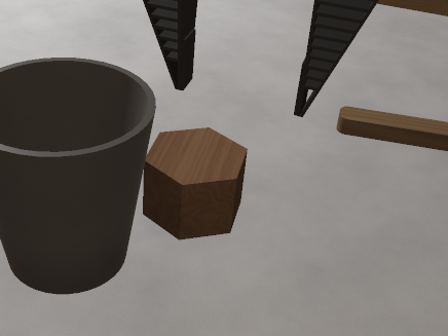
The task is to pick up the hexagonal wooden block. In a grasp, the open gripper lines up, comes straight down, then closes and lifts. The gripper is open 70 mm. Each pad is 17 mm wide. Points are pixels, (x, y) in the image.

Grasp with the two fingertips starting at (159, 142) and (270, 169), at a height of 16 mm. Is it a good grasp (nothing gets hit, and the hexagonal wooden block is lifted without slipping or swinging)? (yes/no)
no
